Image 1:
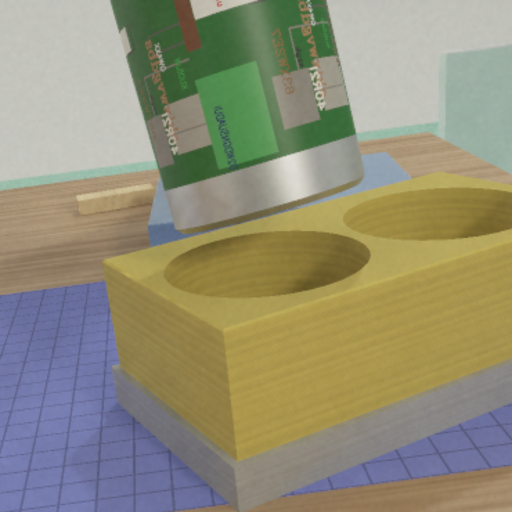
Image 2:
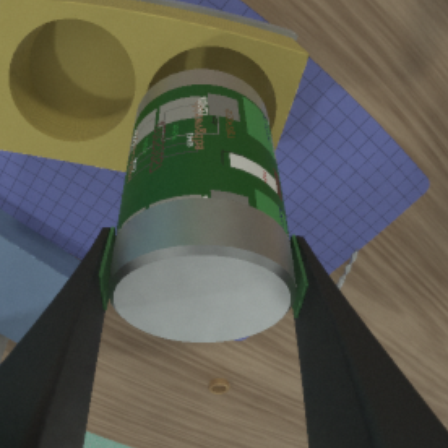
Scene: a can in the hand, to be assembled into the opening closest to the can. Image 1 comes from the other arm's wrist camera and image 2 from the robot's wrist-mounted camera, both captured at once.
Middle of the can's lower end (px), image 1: (270, 207)
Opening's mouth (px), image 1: (265, 261)
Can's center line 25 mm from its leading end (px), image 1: (249, 126)
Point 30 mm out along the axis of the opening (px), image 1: (257, 165)
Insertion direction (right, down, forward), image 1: [0.12, 0.88, 0.46]
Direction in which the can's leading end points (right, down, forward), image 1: [0.28, 0.93, 0.26]
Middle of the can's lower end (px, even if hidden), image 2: (201, 123)
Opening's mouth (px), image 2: (210, 110)
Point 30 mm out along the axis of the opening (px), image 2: (212, 134)
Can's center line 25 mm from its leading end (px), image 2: (202, 159)
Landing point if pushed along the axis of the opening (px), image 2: (201, 111)
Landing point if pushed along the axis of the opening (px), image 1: (274, 256)

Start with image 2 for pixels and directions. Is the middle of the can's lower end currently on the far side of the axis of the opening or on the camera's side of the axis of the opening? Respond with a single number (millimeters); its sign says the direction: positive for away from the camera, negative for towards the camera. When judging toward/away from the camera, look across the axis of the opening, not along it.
0.4

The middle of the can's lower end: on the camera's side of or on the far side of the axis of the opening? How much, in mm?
0.4 mm to the far side

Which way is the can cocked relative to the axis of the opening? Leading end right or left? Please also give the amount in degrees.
1° right

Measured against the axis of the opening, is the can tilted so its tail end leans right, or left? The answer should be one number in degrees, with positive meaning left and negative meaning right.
1

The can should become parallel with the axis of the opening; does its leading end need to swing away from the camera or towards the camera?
Away

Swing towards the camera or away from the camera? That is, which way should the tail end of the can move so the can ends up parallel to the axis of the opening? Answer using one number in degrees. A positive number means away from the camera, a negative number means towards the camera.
-15

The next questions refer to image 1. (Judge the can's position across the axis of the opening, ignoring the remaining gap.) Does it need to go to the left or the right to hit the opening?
left

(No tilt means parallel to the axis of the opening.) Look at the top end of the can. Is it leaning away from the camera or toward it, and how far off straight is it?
Away from the camera, 11 degrees

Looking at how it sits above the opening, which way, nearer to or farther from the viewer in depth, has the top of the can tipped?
Away from the viewer
